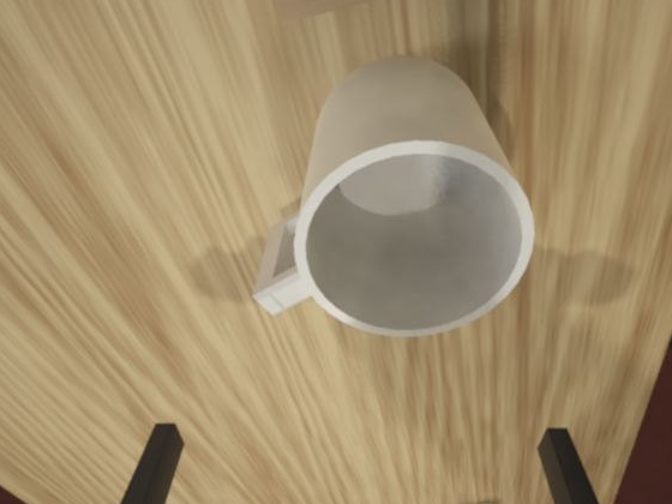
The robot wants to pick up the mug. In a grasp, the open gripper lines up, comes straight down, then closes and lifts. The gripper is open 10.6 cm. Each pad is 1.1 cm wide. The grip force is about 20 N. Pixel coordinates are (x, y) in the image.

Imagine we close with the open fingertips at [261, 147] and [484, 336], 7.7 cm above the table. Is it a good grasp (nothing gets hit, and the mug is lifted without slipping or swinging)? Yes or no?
Yes
